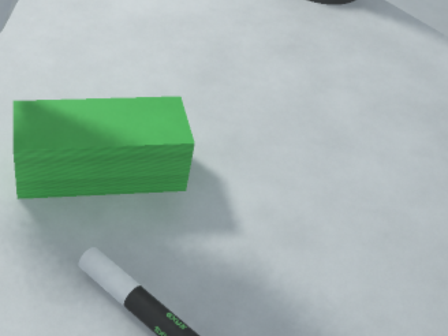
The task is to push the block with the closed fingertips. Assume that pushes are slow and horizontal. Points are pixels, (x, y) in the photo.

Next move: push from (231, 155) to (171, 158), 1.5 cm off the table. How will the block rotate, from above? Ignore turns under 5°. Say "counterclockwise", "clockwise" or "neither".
neither
